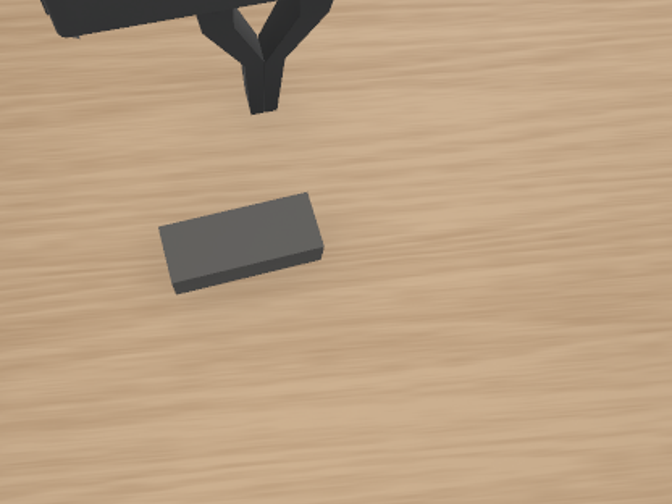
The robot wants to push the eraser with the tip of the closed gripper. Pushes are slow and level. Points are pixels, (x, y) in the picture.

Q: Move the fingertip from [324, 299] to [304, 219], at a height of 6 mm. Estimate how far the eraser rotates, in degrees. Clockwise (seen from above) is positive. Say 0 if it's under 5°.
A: -31
